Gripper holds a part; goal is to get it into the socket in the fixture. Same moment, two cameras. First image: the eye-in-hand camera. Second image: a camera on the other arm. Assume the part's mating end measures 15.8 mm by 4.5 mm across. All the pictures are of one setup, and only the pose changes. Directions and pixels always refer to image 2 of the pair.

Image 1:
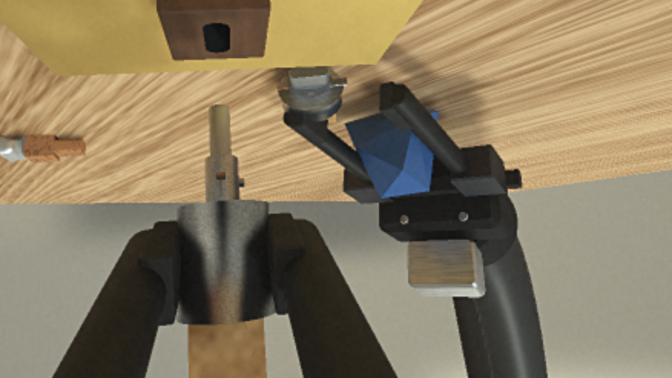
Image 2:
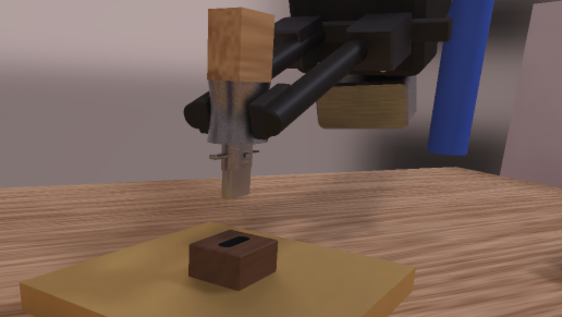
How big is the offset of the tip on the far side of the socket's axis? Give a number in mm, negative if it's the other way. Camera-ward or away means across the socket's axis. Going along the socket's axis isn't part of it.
0.0
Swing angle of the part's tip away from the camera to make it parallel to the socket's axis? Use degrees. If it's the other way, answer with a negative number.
0
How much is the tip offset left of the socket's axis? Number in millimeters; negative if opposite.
0.0
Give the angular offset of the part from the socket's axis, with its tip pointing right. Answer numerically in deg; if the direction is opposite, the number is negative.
0
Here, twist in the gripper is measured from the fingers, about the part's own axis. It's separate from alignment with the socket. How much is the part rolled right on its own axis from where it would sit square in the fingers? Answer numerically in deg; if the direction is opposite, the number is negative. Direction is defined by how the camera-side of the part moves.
0

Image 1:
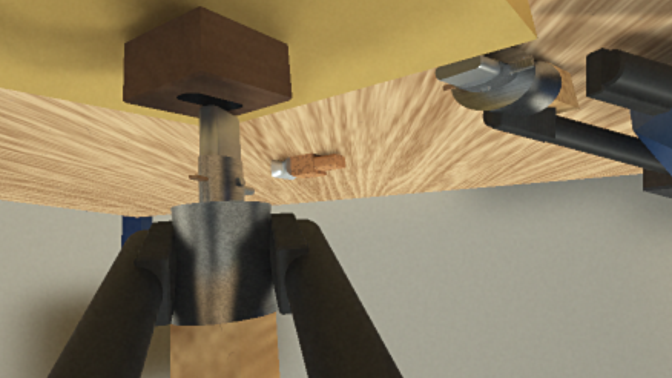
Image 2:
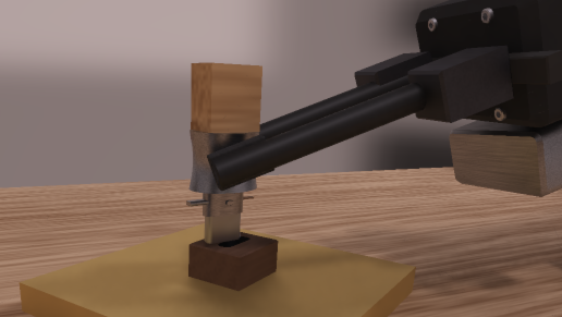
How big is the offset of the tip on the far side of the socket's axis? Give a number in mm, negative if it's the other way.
-2.8
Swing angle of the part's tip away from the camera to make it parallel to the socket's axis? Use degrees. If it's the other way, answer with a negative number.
0
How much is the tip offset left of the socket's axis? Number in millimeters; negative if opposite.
4.9
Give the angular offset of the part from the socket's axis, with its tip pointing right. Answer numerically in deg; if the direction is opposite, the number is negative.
0
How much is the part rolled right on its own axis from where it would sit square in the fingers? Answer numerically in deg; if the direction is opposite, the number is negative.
22
